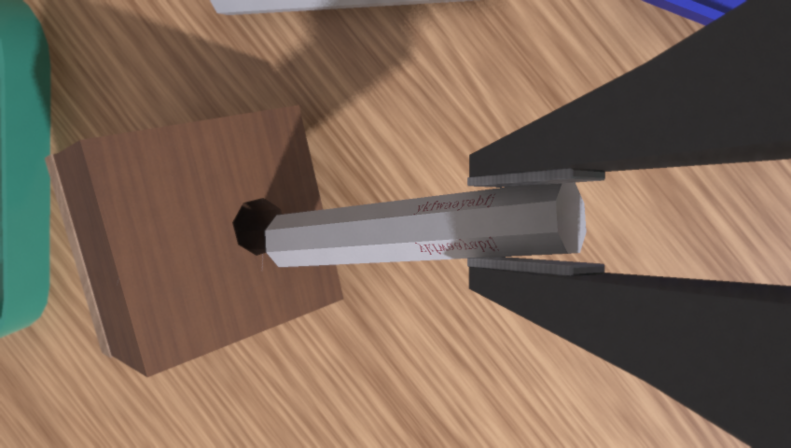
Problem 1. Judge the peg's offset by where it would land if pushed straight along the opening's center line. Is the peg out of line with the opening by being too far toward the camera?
No
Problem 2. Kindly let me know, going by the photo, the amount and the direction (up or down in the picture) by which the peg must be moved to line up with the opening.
Up, 5.0 mm
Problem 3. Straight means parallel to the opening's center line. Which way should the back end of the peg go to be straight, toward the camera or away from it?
Toward the camera, by 14.1°.
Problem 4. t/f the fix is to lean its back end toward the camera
true
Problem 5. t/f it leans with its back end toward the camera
false
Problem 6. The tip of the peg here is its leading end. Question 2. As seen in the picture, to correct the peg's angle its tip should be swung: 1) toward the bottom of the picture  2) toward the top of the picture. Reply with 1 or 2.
2
